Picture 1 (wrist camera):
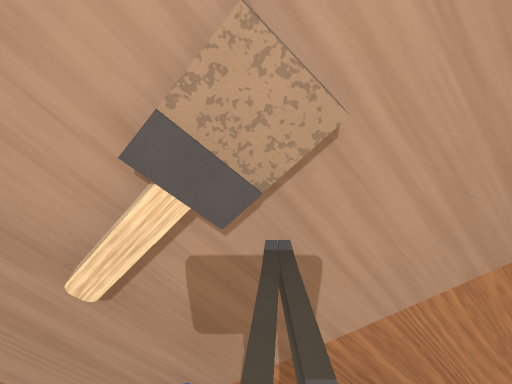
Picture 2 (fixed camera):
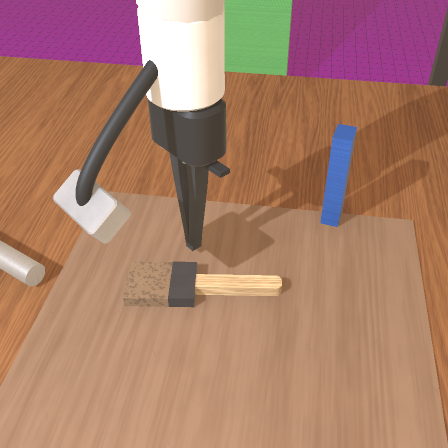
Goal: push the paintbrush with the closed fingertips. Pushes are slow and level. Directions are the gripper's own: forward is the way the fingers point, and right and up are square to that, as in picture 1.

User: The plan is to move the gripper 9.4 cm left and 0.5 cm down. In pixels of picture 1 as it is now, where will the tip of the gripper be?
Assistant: (86, 256)

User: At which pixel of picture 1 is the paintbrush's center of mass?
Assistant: (187, 177)

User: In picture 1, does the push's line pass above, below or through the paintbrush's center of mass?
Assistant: Below it

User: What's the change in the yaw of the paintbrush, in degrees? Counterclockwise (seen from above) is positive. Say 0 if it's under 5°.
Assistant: -15
